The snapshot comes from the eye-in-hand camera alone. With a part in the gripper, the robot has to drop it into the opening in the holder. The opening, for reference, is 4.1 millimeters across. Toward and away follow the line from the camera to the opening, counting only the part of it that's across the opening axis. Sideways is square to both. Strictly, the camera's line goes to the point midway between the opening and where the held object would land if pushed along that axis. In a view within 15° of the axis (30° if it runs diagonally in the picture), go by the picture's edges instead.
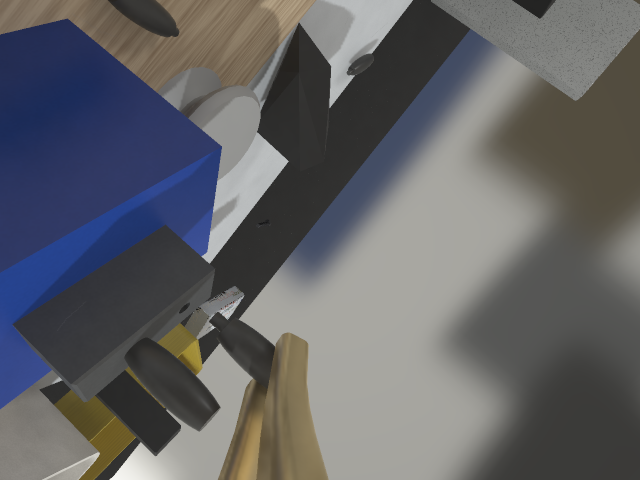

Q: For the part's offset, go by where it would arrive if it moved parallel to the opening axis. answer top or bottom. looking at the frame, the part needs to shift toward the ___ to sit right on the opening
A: bottom
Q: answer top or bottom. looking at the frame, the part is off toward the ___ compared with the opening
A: top
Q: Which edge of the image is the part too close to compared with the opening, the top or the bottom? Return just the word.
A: top
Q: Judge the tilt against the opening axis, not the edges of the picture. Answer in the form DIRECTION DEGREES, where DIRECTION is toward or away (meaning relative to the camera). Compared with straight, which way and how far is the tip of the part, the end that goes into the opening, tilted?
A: toward 7.4
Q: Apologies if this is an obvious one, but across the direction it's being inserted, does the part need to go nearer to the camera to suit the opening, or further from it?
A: further
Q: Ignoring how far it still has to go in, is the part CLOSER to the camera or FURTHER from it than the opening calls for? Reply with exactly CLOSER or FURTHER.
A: CLOSER
